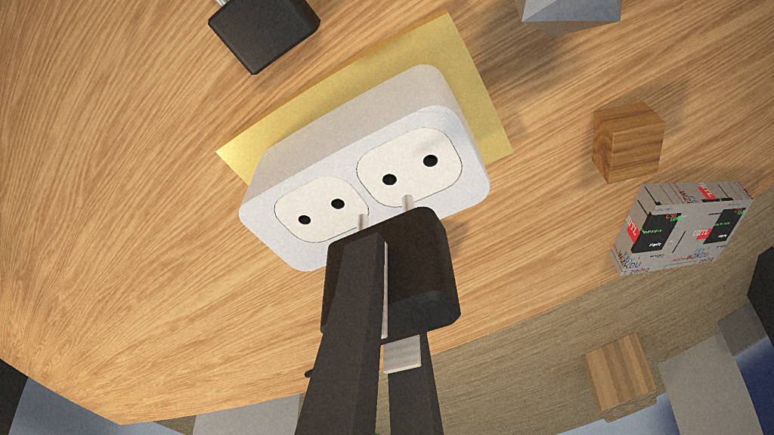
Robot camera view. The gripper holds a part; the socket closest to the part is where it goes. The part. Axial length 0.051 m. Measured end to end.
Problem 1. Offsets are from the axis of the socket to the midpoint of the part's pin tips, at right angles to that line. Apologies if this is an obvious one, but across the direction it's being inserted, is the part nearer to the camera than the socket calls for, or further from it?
further

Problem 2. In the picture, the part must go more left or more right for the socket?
More right
